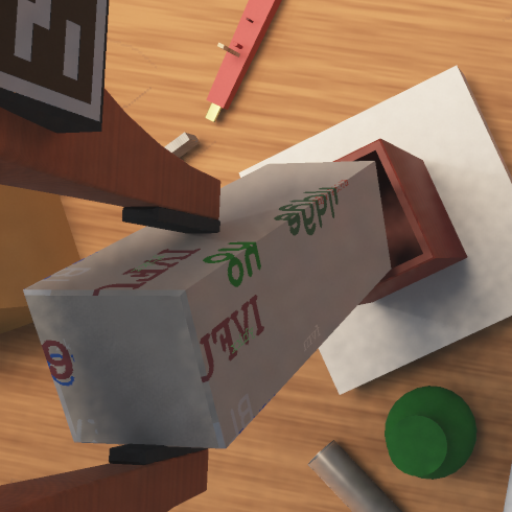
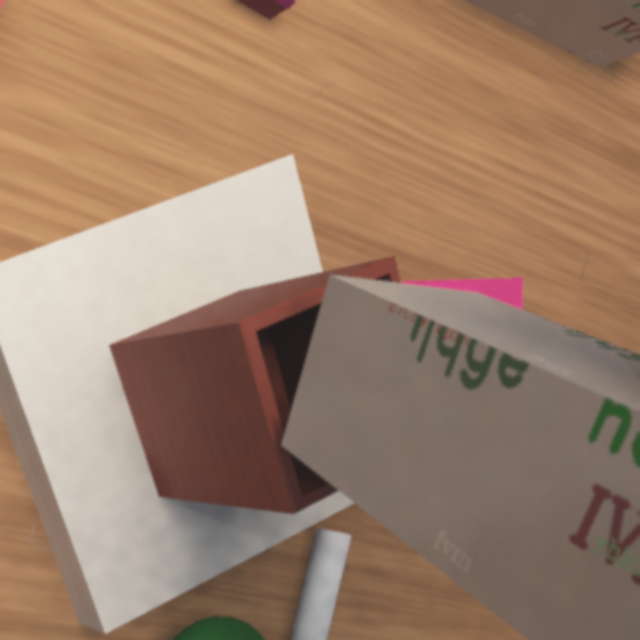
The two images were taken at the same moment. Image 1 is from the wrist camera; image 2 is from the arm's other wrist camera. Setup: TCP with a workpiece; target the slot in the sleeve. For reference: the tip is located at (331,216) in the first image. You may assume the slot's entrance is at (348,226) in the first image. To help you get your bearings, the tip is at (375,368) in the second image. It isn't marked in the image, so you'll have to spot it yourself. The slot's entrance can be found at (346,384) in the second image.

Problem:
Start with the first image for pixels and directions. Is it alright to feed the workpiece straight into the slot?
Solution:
Not yet. Swing the workpiece's rear end 21.4° up in the image and 2.6° closer to the camera, pivoting on its tip. Turn it 23.6° counterclockwise, as seen from its rear end. Move the workpiece 1.7 mm down in the image and 1.5 mm closer to the camera. Then guide it straight in.
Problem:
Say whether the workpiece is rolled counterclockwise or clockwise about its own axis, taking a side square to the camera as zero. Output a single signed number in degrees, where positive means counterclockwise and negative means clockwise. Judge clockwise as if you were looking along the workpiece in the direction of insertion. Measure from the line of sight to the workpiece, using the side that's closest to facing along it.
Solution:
-32.7
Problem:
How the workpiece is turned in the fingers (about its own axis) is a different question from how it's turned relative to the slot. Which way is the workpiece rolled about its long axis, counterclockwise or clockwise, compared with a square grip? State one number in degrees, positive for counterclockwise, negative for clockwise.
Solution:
0.1
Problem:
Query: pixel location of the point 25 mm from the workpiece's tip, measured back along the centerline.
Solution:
(277,256)
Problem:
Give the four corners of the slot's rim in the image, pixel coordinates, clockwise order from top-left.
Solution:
(275,198), (375,149), (423,253), (322,301)
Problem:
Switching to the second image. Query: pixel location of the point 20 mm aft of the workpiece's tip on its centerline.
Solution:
(461,416)
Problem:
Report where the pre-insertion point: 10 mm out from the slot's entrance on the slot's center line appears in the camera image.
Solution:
(392,382)
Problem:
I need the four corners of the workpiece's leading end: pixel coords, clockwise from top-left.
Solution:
(330,278), (469,295), (415,447), (284,440)
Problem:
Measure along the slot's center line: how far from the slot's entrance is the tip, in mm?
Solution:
7.7 mm
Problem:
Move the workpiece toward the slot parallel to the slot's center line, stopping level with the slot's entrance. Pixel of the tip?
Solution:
(340,371)
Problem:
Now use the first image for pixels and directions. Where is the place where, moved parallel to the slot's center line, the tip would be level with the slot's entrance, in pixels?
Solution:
(343,217)
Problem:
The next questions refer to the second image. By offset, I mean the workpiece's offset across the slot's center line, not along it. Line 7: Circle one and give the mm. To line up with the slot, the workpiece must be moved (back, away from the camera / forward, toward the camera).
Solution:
Back, away from the camera, 1.0 mm
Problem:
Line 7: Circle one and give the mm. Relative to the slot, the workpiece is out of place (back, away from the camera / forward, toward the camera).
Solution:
Forward, toward the camera, 1.0 mm
